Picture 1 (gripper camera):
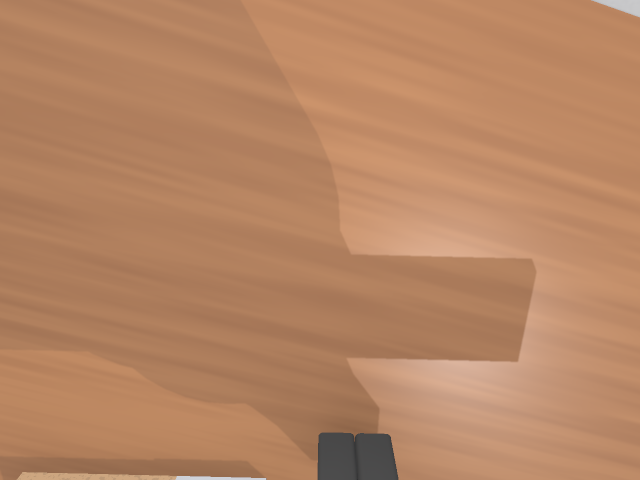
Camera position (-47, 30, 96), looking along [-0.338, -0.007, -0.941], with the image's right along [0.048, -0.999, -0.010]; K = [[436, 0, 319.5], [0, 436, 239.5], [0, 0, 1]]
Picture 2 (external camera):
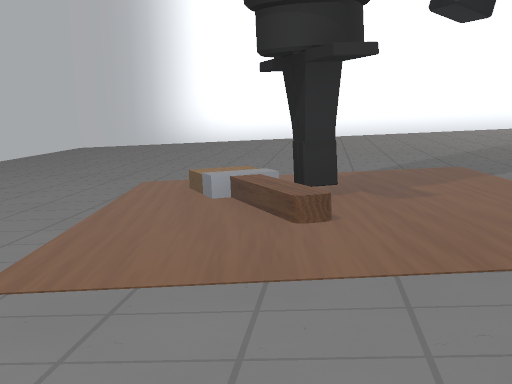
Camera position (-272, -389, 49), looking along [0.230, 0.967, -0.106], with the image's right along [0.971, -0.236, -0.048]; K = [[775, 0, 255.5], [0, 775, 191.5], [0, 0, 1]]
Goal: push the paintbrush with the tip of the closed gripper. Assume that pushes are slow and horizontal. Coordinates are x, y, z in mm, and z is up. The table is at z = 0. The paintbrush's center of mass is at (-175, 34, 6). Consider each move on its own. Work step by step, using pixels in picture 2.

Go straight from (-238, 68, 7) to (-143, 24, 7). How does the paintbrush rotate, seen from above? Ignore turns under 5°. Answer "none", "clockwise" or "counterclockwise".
Center of mass: (248, 186)
Path: (132, 187) to (308, 182)
Looking along the push, its line passes 5 mm left of the center of mass.
Pushing on the left turns it clockwise.
Answer: clockwise

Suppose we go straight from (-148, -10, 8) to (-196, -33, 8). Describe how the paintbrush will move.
Center of mass: (248, 186)
Path: (319, 186) to (238, 197)
Looking along the push, its line passes 51 mm left of the center of mass.
Pushing on the left turns it clockwise.
Answer: It slides, and turns clockwise by about 20° (seen from above).

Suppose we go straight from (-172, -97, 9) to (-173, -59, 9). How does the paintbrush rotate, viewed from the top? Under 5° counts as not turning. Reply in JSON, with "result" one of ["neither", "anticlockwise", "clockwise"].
Center of mass: (248, 186)
Path: (330, 207) to (300, 197)
The line of the push goes through the center of mass.
That leaves almost no lever to turn it.
Answer: {"result": "neither"}

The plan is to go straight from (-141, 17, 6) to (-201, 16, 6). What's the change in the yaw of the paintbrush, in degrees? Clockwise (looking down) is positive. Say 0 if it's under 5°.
Center of mass: (248, 186)
Path: (315, 184) to (210, 192)
Looking along the push, its line passes 17 mm left of the center of mass.
Pushing on the left turns it clockwise.
Answer: 29
